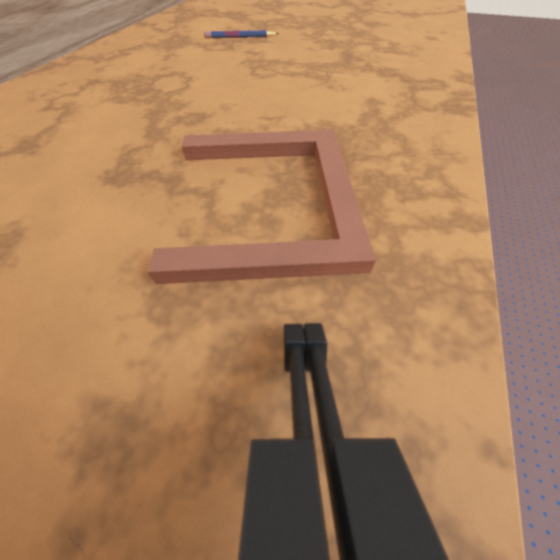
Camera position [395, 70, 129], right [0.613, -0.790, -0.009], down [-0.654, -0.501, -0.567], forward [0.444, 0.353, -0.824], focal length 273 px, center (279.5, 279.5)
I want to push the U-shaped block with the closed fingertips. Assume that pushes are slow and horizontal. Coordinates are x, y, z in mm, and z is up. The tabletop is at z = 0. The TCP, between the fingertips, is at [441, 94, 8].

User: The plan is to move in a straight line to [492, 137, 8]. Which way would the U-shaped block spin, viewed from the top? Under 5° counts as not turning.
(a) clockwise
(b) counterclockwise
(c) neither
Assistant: c
